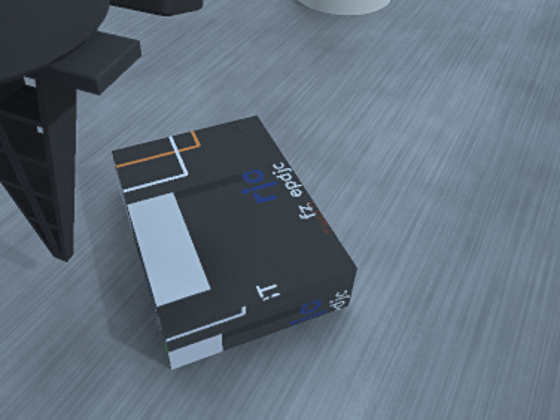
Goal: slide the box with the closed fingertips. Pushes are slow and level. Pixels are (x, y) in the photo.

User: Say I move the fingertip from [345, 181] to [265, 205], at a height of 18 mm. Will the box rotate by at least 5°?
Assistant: No.
